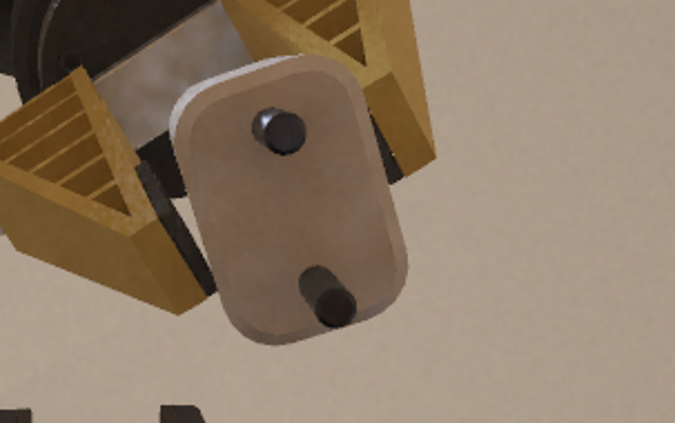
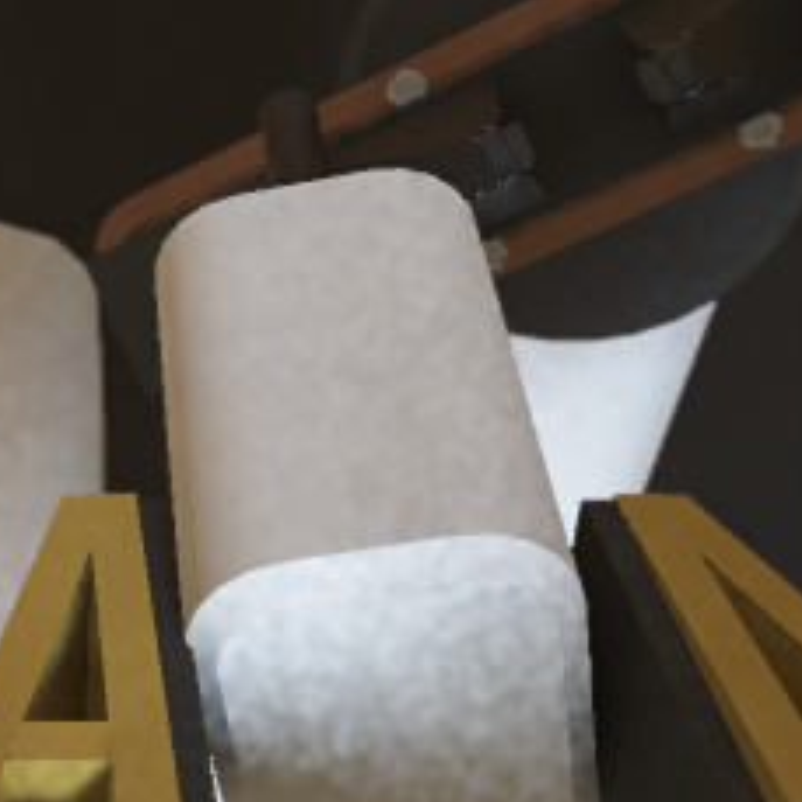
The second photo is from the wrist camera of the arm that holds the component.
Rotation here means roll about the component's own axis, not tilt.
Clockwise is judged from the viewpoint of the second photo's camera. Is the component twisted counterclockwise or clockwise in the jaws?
counterclockwise
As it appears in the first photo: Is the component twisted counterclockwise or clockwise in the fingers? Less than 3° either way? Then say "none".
clockwise
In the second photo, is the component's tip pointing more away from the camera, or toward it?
away
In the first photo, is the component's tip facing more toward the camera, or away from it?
toward
